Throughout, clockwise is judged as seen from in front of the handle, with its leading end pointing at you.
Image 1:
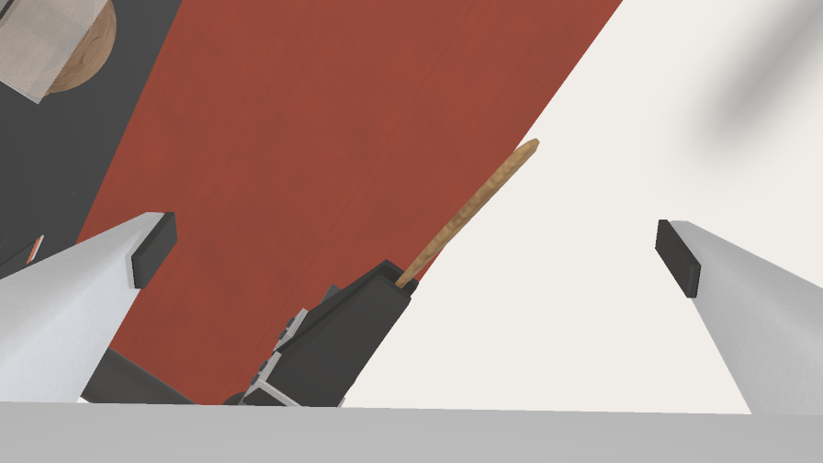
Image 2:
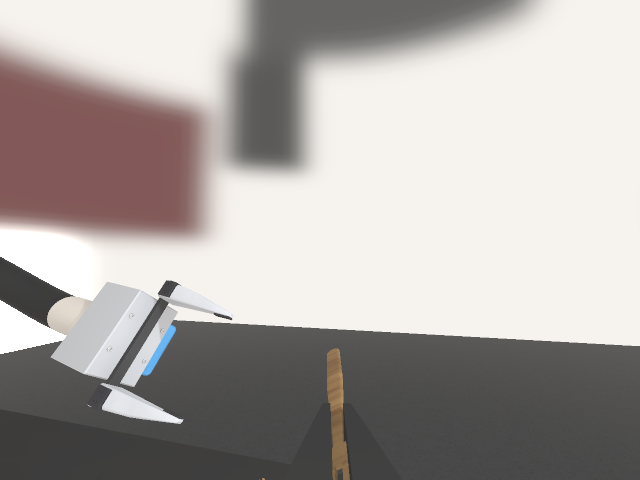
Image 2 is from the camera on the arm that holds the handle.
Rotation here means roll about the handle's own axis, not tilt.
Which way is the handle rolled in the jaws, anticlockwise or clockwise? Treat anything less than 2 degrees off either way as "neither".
Clockwise
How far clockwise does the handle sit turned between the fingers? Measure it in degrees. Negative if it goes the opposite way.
+25
